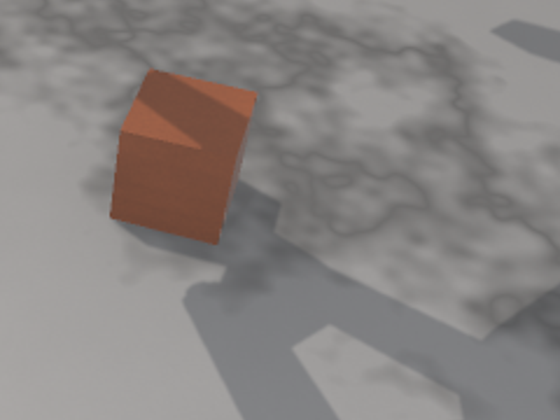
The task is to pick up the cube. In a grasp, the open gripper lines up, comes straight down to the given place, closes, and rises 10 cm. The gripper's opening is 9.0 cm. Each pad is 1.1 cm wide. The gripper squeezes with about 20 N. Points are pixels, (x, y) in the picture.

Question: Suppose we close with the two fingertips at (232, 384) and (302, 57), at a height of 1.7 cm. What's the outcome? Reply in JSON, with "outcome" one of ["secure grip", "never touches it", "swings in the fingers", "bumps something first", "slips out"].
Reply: {"outcome": "never touches it"}
